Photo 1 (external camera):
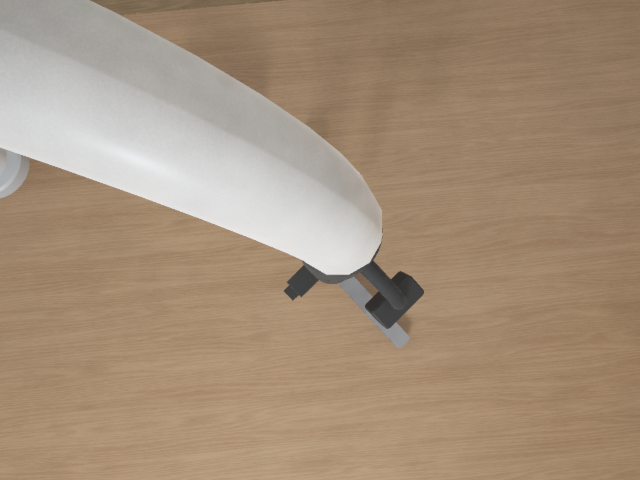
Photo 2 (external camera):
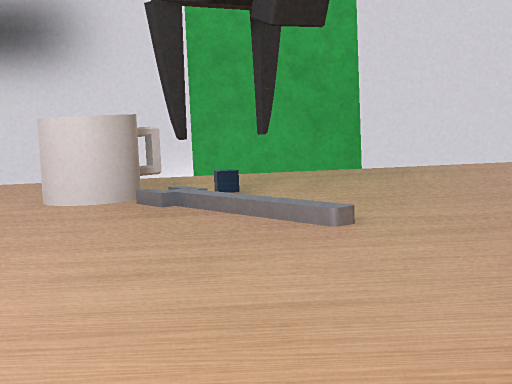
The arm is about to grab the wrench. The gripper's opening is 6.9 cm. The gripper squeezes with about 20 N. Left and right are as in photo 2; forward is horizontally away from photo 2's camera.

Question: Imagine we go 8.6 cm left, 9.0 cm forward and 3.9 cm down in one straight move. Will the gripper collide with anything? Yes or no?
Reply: No
